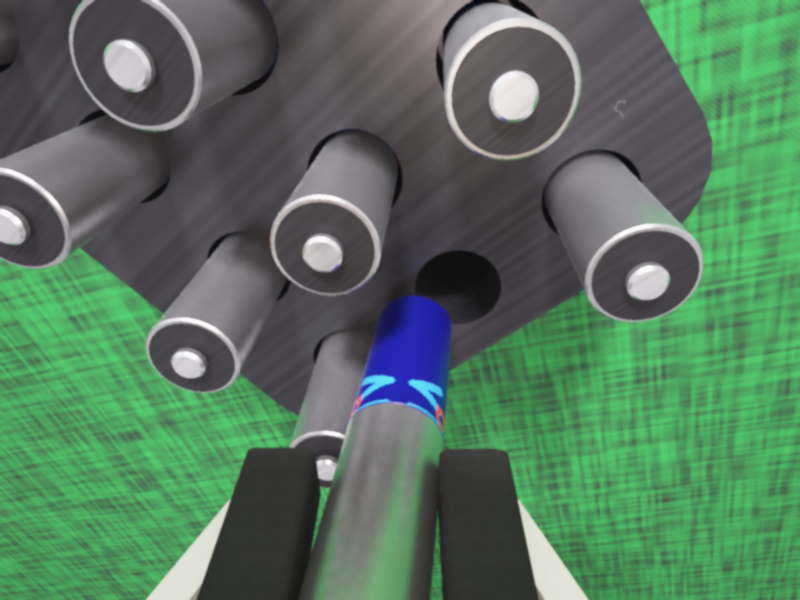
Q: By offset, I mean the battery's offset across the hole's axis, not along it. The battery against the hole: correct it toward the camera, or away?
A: toward the camera
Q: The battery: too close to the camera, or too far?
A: Too far
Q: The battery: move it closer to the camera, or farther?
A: Closer
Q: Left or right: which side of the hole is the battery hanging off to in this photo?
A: left
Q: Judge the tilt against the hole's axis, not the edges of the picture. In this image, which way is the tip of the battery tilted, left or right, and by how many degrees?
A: Right, 4 degrees
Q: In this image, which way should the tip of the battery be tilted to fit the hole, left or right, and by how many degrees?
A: Left, 4 degrees
